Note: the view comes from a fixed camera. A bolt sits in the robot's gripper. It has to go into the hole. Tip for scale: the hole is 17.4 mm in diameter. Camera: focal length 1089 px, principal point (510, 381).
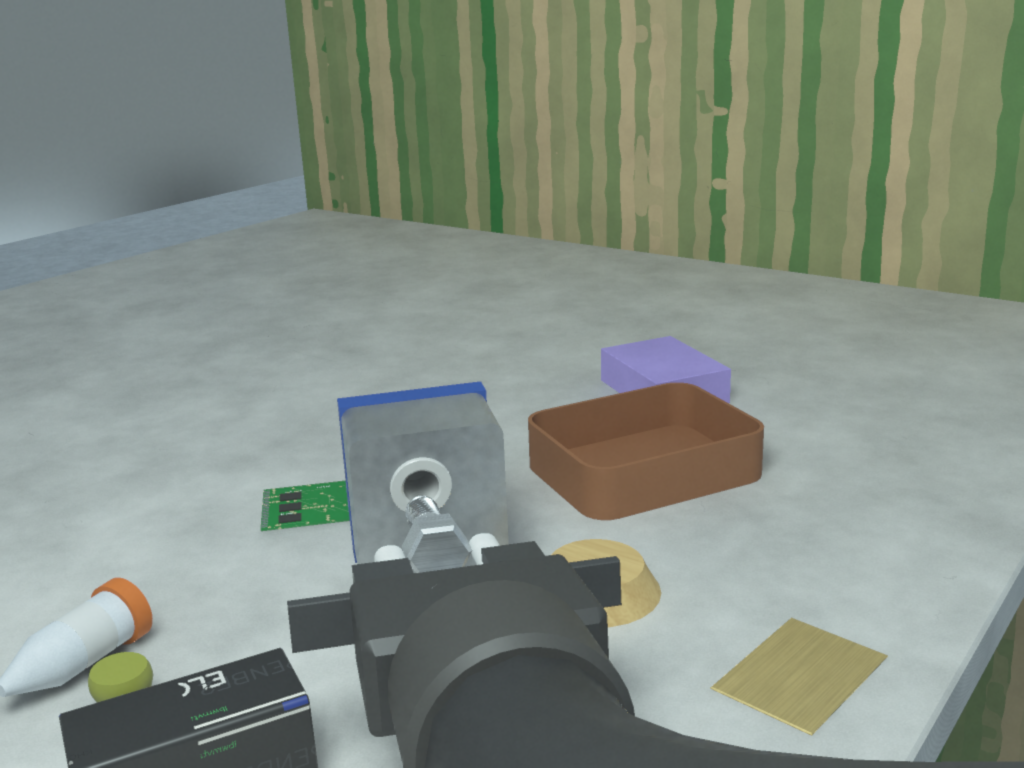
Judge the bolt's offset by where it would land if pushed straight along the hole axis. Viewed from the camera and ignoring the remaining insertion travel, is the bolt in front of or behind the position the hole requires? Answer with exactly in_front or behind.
behind

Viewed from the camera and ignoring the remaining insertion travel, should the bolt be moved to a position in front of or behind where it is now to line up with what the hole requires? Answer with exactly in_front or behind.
in_front

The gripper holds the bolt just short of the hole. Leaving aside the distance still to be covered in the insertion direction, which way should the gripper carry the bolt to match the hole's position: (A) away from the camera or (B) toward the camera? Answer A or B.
B

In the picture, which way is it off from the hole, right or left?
left

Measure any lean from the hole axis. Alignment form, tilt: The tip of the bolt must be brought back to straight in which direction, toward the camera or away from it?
The tip must be brought back 6.3° toward the camera.

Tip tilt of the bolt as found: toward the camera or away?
As found, the tip is tilted 6.3° away from the camera.
